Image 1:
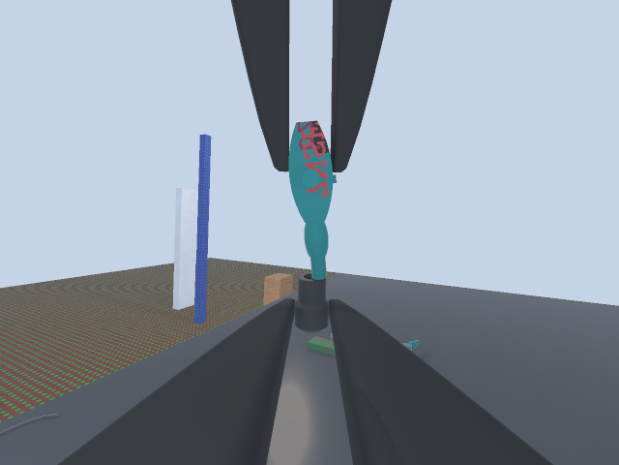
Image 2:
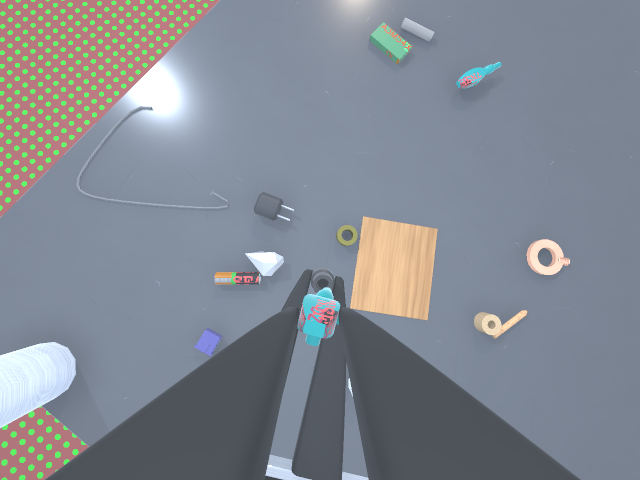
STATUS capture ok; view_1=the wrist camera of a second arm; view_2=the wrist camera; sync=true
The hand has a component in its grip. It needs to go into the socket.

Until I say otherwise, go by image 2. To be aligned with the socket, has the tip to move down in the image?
No

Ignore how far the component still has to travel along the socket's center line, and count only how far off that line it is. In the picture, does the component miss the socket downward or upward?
It misses downward in the picture.

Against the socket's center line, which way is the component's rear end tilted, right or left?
Left

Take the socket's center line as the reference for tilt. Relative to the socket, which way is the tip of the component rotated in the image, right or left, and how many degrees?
Right, 6 degrees

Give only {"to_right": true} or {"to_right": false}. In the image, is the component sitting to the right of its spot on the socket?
{"to_right": true}

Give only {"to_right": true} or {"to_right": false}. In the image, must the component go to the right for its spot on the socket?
{"to_right": false}

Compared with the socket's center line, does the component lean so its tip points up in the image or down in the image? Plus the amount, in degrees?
0 degrees
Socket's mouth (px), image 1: (312,276)
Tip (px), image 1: (319,277)
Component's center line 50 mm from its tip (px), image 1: (310,161)
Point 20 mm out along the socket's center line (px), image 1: (312,233)
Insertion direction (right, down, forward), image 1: [-0.01, 0.99, 0.15]
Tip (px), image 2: (326,292)
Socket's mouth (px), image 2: (322,285)
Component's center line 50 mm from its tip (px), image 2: (318,316)
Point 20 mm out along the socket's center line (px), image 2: (323,292)
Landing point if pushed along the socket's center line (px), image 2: (326,292)
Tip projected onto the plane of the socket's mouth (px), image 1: (319,279)
